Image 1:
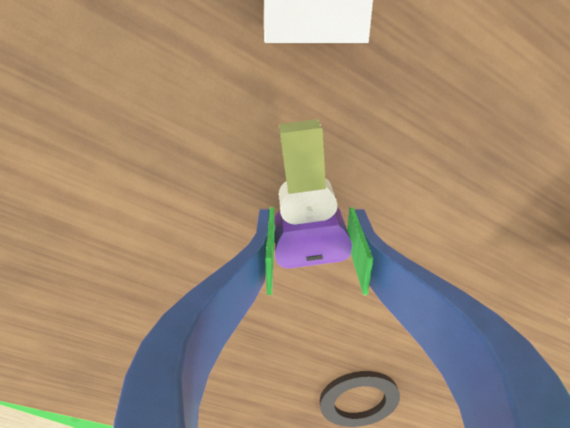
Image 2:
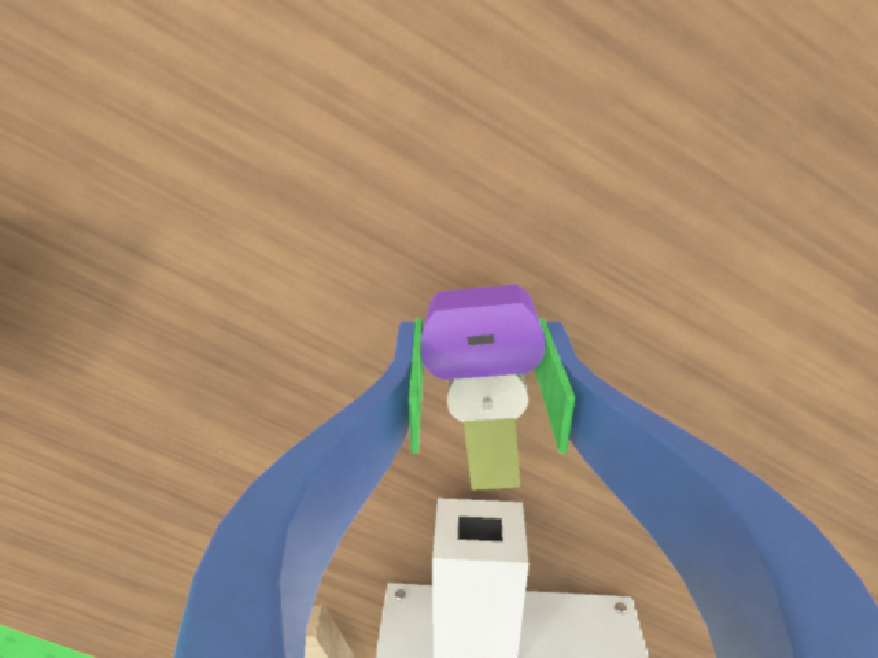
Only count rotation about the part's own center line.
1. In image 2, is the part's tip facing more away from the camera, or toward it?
Away

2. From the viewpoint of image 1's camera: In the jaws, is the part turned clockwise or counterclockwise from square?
Counterclockwise

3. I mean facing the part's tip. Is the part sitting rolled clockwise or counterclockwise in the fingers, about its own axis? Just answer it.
Counterclockwise
